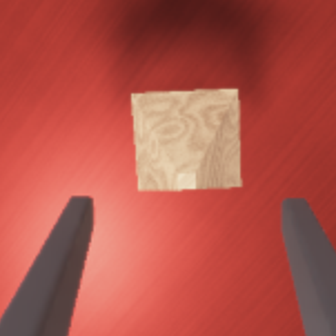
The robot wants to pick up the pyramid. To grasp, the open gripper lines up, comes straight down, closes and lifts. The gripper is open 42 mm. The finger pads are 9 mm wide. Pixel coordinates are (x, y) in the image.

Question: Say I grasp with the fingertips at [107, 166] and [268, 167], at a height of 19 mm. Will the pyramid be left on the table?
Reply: No.
